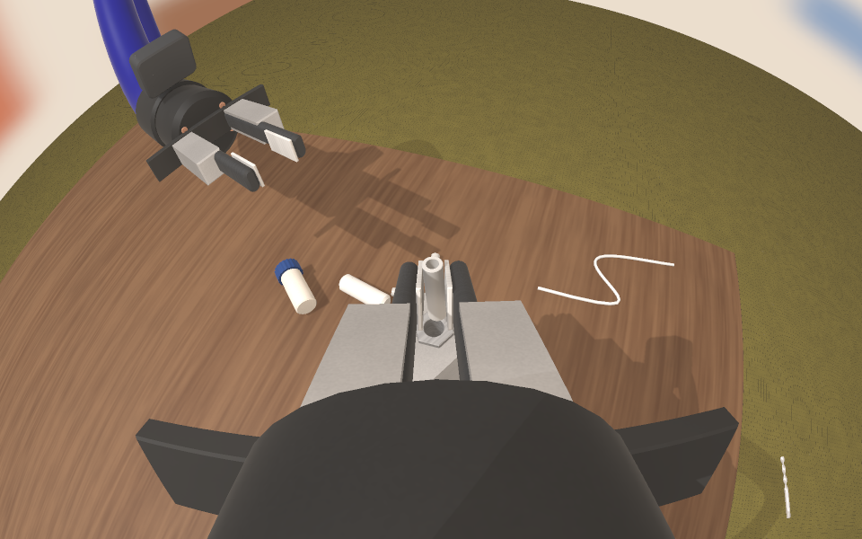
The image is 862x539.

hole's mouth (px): (433, 327)
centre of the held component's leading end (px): (437, 313)
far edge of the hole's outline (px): (433, 318)
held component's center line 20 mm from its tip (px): (434, 283)
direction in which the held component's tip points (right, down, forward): [0.07, 0.64, 0.76]
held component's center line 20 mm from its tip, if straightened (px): (436, 287)
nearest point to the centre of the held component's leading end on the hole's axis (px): (433, 315)
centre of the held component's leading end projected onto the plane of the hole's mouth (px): (437, 324)

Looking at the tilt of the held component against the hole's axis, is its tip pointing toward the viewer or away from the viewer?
toward

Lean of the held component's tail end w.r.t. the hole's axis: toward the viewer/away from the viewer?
away

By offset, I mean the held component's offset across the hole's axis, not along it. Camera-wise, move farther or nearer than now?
Nearer

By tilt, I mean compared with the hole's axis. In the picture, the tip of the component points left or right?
right

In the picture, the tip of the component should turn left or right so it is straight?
left
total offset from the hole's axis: 2.1 mm
